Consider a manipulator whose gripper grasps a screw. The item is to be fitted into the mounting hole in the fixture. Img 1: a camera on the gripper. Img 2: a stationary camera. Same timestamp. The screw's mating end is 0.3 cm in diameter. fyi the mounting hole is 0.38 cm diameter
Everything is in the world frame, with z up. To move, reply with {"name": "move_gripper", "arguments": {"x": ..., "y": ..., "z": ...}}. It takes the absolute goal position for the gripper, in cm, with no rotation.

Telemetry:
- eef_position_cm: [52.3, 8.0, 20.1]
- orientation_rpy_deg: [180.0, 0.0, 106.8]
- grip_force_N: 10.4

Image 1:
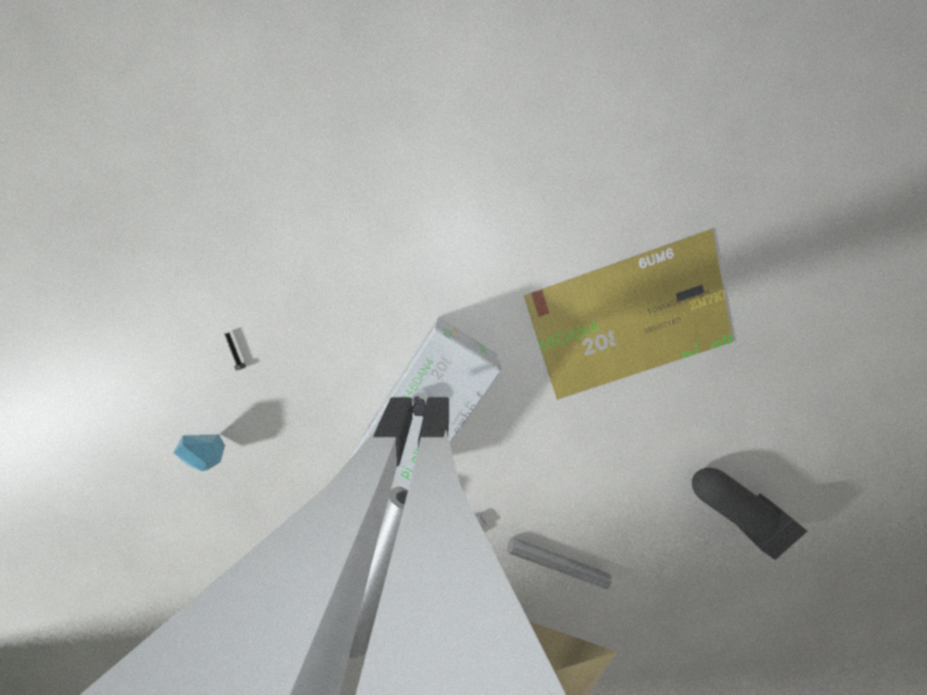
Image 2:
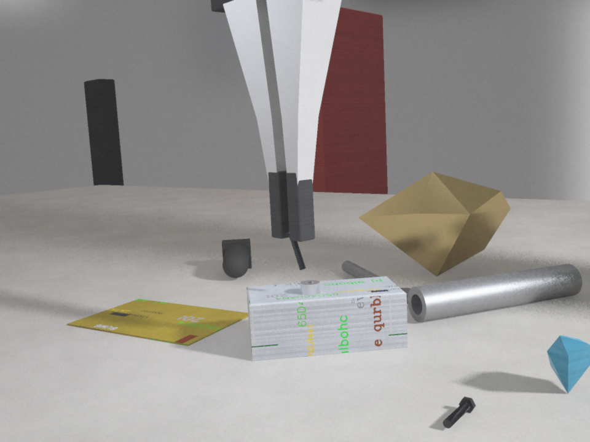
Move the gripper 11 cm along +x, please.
{"name": "move_gripper", "arguments": {"x": 63.3, "y": 8.0, "z": 20.1}}
